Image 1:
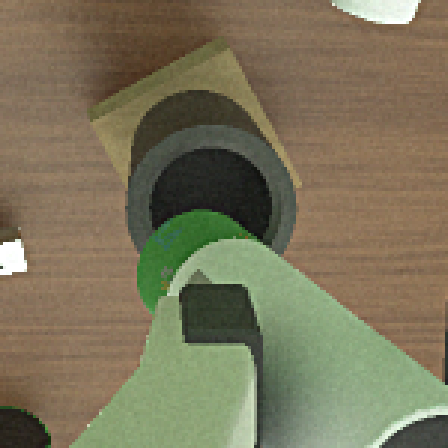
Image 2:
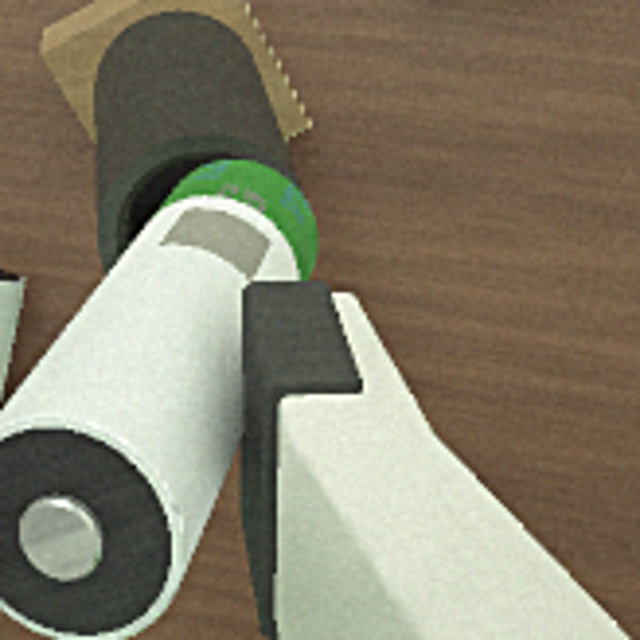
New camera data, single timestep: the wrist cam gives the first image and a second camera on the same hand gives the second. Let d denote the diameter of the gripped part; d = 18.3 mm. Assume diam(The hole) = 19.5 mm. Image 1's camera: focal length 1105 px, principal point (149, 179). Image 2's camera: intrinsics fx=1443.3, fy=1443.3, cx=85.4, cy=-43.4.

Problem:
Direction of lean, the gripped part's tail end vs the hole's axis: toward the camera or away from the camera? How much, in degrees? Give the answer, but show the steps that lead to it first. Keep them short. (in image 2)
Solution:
Tip at (240, 234)
50 mm back along its center line: (120, 437)
If it were straight, that would be at (304, 495)
The difference has a component of 74.4 px toward the camera
At about 10.6 px/mm, that's 74.4 / 10.6 = 7.0 mm
Its tail end leans asin(7.0 / 50) = 8° that way, so its tip points away from the camera
Answer: 8° toward

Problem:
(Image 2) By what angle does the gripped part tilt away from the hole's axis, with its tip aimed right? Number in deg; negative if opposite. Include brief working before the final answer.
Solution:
Tip at (240, 234)
50 mm back along its center line: (120, 437)
If it were straight, that would be at (304, 495)
The difference has a component of 167.8 px left
At about 11.99 px/mm, that's 167.8 / 11.99 = 14.0 mm
Its tail end leans asin(14.0 / 50) = 16° that way, so its tip points right
Answer: 16

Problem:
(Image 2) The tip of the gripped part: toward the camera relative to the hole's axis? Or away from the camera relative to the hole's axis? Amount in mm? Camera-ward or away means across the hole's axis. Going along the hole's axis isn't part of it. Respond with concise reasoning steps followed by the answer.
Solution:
Image 2: tip at (240, 234), hole at (204, 234)
Image 1: tip at (195, 268), hole at (211, 209)
Let g be the gap along the axis, d the offset away from image 2's camera, and s the offset to the right in image 2
s ≈ 4.3 mm
In image 2 it looks 0.7 mm out along the axis: 0.43 g + 0.9 d - 0.02 s = 0.7
In image 1 it looks 7.9 mm out along the axis: 0.22 g - 0.97 d - 0.06 s = 7.9
Solving: g = 13.2 mm, d = -5.4 mm
Answer: 5.4 mm toward
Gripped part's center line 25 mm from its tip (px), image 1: (261, 333)
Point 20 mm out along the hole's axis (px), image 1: (219, 239)
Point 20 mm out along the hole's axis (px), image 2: (218, 311)
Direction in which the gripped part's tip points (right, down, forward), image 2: [0.30, -0.16, 0.94]
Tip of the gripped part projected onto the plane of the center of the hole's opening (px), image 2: (229, 189)
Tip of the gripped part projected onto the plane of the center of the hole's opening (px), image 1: (191, 247)

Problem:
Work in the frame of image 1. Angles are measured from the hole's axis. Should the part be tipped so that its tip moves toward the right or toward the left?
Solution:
Its tip should move toward the right.

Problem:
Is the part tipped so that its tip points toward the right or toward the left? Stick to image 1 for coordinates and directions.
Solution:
Its tip points toward the left.
